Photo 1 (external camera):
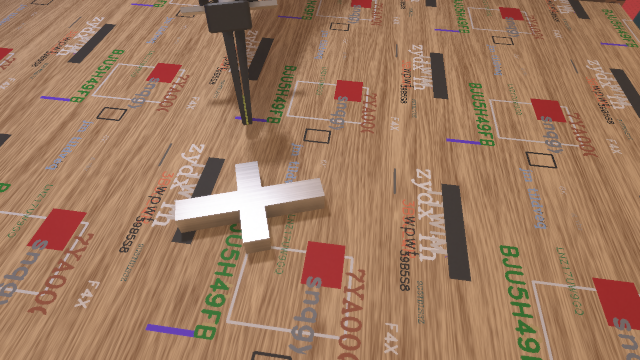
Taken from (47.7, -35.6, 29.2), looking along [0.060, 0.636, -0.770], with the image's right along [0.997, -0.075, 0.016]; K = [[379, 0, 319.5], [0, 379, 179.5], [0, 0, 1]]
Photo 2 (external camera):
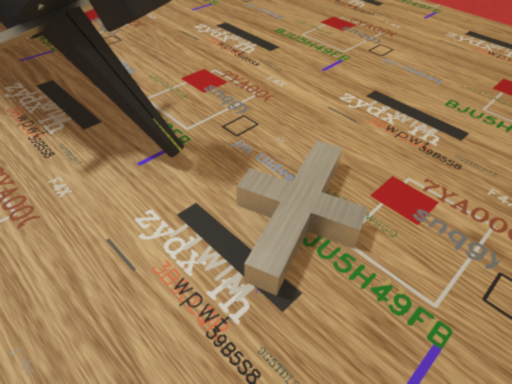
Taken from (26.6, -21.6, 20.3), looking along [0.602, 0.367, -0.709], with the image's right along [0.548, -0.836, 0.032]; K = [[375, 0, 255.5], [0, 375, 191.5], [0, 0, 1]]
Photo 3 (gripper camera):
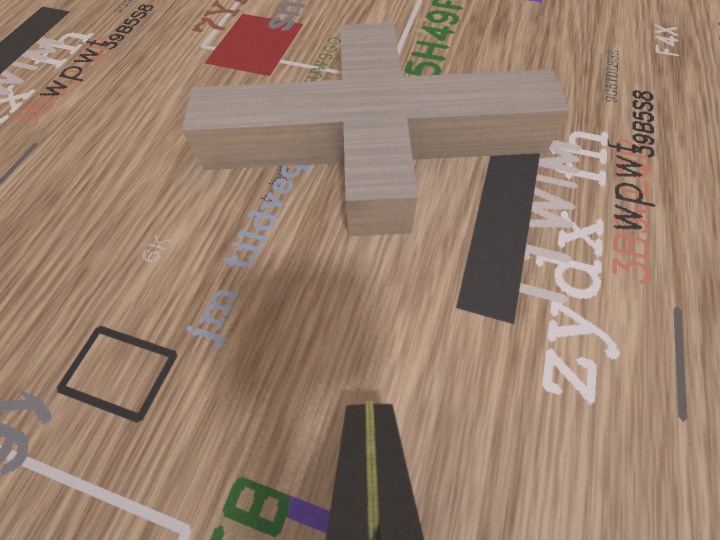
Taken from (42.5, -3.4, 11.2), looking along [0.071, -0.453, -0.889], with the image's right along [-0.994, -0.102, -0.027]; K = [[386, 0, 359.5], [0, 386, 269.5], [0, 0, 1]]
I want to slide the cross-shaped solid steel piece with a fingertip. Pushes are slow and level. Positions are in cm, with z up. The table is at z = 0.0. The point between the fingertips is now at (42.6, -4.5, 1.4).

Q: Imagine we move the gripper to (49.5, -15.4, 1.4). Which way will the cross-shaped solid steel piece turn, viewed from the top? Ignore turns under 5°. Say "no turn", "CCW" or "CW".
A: CW

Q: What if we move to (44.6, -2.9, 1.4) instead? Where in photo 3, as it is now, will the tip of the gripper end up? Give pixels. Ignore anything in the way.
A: (275, 485)

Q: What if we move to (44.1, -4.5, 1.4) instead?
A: (311, 410)

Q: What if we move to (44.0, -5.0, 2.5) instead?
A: (312, 381)
